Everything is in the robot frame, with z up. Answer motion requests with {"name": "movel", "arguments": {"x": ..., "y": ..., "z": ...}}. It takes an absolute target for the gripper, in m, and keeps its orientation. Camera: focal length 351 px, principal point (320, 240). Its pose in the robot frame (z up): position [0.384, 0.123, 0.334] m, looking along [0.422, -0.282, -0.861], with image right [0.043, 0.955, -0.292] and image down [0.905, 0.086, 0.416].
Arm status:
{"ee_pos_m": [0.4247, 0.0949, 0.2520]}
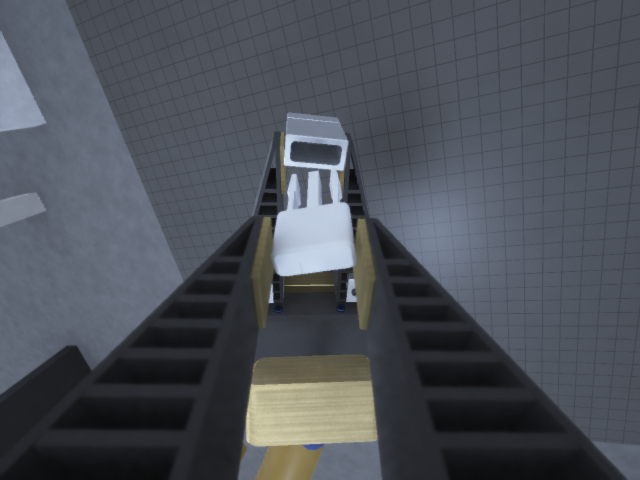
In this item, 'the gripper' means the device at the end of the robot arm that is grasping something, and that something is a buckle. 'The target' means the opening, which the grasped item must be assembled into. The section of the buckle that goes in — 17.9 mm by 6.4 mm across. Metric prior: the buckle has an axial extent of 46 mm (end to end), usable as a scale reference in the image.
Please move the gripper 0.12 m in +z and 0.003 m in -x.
{"name": "movel", "arguments": {"x": 0.4217, "y": 0.0949, "z": 0.3720}}
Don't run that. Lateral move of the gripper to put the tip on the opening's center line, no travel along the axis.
{"name": "movel", "arguments": {"x": 0.4192, "y": 0.0962, "z": 0.2523}}
